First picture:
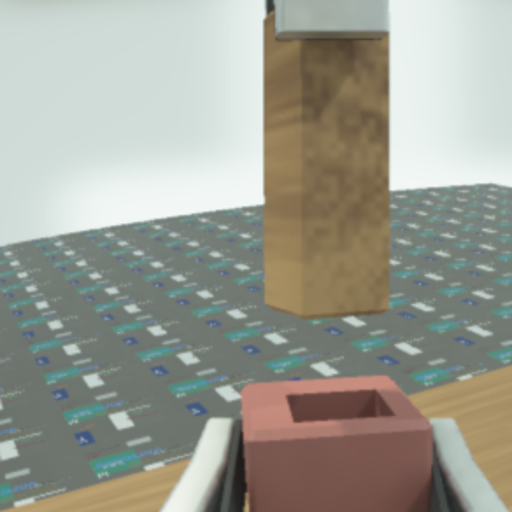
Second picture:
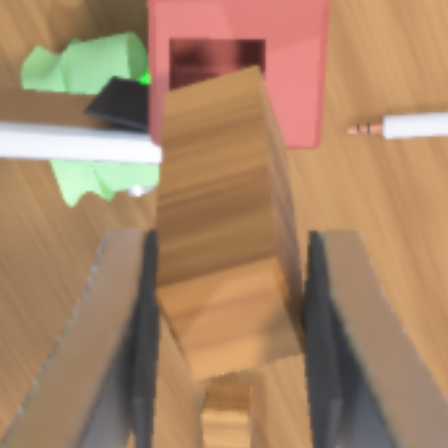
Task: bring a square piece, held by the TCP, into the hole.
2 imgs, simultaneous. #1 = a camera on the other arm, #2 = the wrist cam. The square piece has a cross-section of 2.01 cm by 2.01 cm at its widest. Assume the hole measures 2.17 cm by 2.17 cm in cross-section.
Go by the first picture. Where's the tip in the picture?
(325, 311)
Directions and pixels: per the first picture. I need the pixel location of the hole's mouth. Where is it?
(337, 404)
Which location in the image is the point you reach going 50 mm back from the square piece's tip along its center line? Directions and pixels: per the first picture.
(324, 81)
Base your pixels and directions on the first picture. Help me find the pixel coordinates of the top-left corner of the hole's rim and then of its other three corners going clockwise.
(285, 394), (375, 389), (396, 415), (293, 423)
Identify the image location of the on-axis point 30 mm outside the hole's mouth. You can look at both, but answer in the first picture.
(334, 270)
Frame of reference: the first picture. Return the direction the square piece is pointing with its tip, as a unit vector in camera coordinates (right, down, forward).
[0.00, 0.96, 0.27]
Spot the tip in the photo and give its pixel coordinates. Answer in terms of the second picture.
(226, 117)
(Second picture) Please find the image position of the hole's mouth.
(217, 82)
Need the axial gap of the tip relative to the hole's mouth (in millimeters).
20.8 mm
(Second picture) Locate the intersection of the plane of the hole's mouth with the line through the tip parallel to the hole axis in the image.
(225, 74)
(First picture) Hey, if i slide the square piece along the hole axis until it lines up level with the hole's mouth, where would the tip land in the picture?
(327, 403)
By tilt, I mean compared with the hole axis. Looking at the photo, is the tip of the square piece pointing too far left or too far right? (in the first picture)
It's pointing too far left.
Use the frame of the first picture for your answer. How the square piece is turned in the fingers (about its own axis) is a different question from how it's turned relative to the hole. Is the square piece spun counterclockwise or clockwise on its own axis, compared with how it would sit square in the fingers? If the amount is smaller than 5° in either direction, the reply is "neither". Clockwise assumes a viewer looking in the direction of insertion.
counterclockwise
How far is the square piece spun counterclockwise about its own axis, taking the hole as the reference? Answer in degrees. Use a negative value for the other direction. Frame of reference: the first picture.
19
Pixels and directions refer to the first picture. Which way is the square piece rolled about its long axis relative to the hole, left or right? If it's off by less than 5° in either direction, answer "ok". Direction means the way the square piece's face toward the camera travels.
right
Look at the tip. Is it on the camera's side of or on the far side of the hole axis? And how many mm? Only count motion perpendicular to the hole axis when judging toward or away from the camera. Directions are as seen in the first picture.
far side, 1.5 mm
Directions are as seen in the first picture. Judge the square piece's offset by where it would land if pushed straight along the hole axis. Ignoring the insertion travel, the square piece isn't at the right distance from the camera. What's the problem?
It's too far from the camera.
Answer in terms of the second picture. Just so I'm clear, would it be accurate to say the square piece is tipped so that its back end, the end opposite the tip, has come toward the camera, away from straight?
No
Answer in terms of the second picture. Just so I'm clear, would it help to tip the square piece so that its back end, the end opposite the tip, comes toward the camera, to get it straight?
Yes
